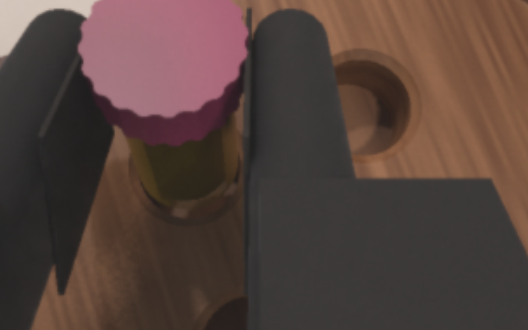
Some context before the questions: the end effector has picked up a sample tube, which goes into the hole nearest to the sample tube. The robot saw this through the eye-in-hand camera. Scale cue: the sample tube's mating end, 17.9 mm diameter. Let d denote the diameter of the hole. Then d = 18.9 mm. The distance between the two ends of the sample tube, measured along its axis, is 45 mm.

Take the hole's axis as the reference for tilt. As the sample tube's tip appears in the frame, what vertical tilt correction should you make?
Tip tilted up

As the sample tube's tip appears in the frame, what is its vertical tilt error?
Tip tilted down

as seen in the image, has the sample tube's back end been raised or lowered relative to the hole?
it's been raised.

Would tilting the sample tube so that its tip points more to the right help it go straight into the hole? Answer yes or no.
no

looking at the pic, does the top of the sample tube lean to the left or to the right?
left

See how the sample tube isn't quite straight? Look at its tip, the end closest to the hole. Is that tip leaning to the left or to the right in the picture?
Right
